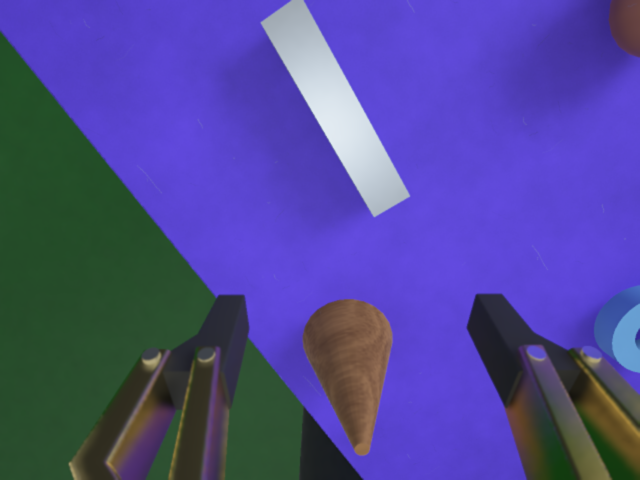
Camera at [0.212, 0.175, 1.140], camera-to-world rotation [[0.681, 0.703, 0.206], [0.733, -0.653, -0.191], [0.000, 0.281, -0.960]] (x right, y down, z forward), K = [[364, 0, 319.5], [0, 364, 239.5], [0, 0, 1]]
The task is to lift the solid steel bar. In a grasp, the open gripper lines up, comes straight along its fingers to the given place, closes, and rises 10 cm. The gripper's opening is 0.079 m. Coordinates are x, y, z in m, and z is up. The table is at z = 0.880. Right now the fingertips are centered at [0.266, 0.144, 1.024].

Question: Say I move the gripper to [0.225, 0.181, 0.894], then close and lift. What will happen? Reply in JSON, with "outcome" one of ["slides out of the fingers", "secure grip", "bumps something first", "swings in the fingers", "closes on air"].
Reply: {"outcome": "secure grip"}
